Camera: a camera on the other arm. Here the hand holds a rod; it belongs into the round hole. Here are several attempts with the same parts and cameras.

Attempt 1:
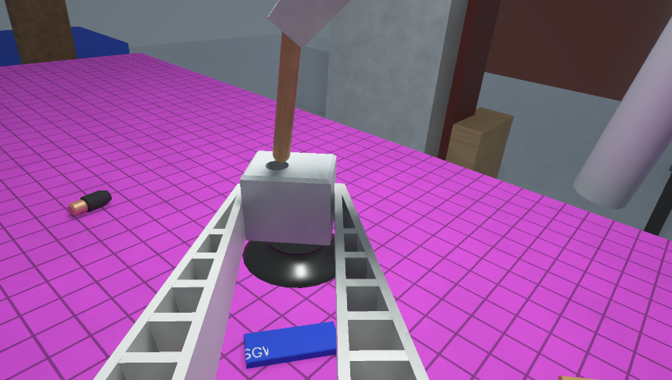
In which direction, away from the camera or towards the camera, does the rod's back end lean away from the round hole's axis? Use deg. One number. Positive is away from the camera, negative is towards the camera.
-5
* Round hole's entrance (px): (277, 165)
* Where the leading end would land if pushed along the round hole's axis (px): (280, 165)
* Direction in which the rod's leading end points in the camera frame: [-0.15, 0.84, 0.53]

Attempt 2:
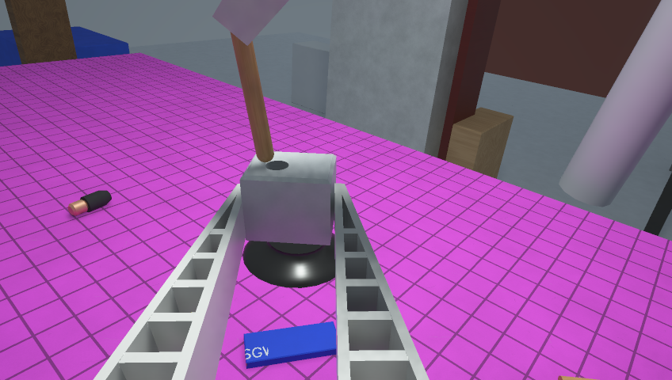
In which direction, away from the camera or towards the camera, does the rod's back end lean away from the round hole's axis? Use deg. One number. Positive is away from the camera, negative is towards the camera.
4
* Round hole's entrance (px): (277, 165)
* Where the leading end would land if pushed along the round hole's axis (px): (267, 165)
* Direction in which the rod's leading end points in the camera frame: [0.12, 0.90, 0.43]

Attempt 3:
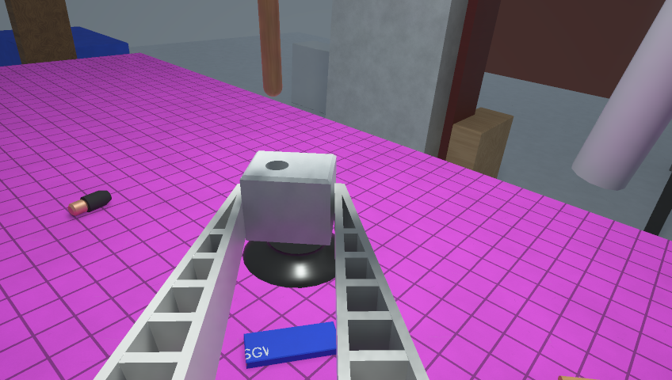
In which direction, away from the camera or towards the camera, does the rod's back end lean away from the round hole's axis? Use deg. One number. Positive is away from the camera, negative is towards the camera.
0
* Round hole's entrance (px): (277, 165)
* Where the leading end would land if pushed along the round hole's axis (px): (277, 165)
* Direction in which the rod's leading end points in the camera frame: [-0.01, 0.88, 0.47]
